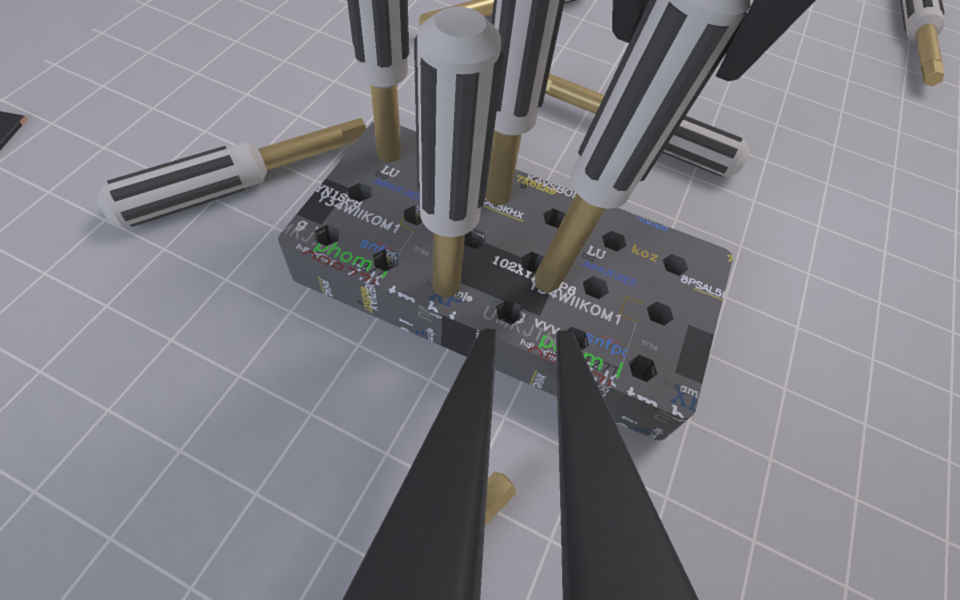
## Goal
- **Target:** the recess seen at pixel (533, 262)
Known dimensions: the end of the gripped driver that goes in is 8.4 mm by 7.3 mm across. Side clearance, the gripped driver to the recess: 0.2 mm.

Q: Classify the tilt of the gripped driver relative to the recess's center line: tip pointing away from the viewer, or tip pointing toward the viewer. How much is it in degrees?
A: 2.7° toward
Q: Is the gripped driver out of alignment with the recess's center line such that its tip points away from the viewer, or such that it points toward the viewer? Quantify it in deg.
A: 2.7° toward
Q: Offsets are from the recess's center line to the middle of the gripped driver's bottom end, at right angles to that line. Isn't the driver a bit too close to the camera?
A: Yes
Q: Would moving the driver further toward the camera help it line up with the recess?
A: No
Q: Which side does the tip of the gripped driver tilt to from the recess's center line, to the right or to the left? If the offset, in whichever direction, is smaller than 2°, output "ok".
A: Left
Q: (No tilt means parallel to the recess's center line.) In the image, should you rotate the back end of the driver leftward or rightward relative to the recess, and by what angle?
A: Leftward, 6.7°
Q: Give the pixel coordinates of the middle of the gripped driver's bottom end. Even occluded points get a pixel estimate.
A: [545, 283]
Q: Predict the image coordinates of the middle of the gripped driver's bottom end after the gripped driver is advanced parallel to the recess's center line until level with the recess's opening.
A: [544, 285]
